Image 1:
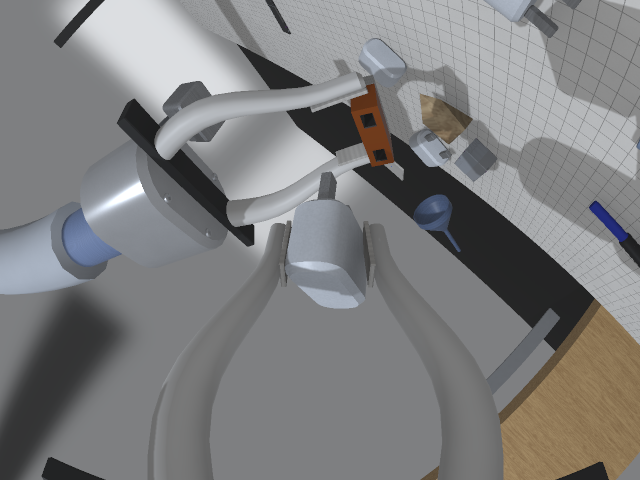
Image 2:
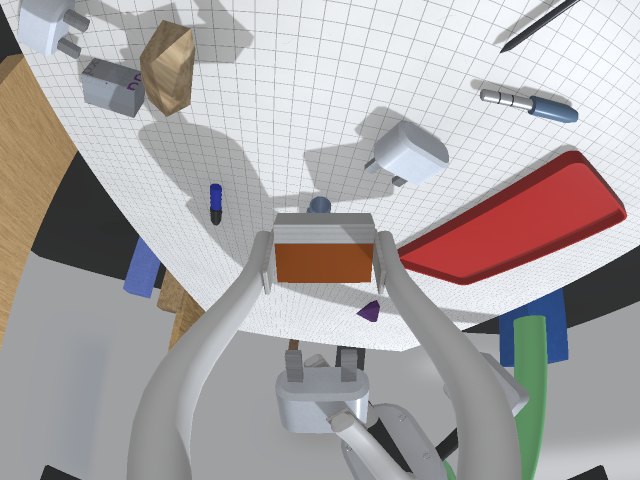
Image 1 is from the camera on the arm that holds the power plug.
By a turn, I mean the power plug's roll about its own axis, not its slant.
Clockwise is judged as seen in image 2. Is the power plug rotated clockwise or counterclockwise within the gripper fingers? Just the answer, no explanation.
Clockwise
